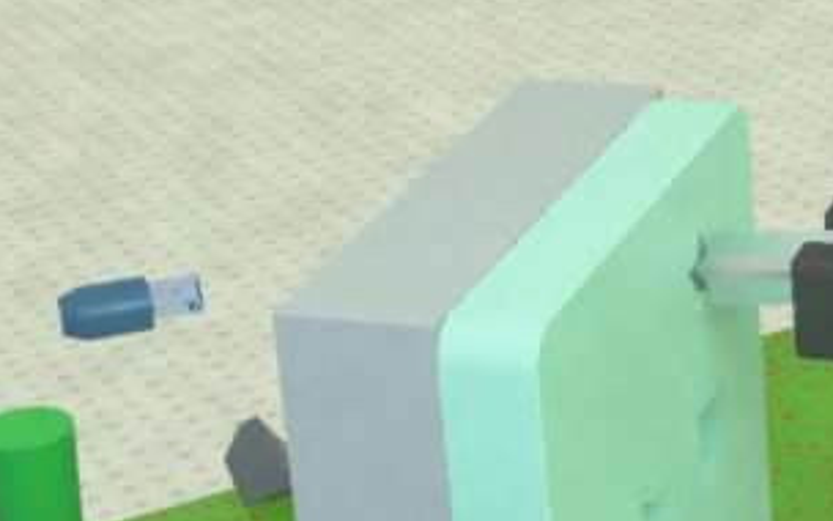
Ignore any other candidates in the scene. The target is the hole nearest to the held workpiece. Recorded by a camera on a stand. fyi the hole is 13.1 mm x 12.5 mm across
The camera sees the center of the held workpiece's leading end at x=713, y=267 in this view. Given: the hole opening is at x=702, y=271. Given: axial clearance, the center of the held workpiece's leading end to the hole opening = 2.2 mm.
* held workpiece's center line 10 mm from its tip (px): x=765, y=267
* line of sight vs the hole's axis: 72°
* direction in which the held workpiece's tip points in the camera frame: [-0.83, 0.04, 0.56]
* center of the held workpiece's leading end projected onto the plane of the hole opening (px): x=701, y=266
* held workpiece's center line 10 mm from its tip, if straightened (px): x=768, y=271
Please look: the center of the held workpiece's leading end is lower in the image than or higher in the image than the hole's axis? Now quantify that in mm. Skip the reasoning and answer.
0.8 mm higher
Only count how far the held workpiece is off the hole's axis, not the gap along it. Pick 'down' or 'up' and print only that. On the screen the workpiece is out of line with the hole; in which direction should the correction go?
down
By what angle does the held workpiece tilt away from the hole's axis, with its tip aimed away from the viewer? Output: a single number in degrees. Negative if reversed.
+11
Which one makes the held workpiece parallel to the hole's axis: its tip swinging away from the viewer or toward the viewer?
toward
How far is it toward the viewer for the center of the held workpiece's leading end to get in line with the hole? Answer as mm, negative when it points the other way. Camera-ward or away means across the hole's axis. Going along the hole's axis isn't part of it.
-0.7
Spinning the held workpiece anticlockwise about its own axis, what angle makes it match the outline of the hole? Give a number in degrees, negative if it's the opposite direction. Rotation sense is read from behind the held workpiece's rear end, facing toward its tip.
-1
